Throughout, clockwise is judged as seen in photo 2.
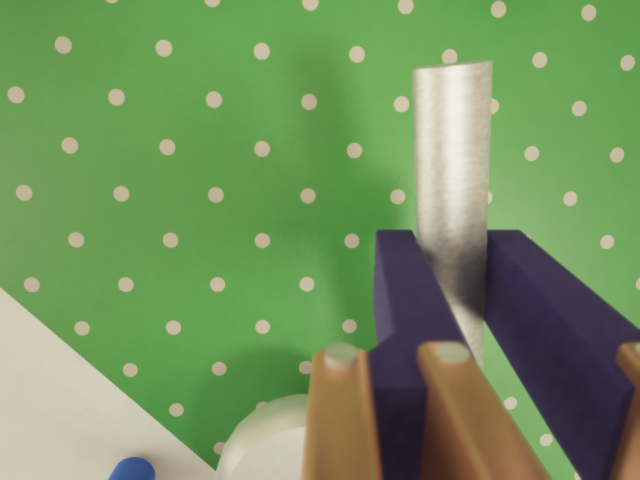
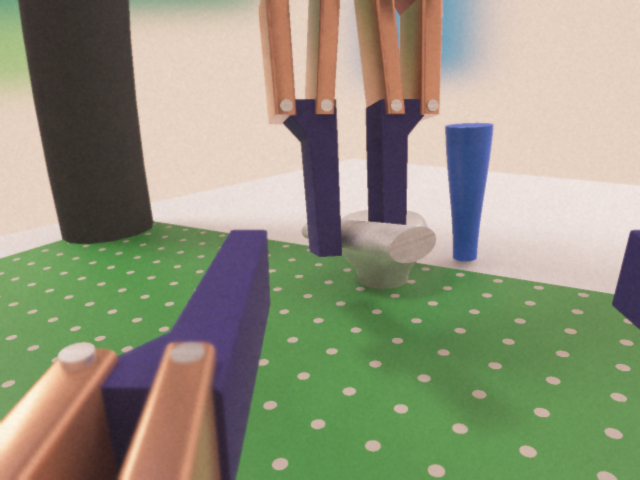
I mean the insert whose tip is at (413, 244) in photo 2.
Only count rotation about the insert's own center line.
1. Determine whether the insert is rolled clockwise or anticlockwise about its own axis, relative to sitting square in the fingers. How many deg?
anticlockwise, 16°
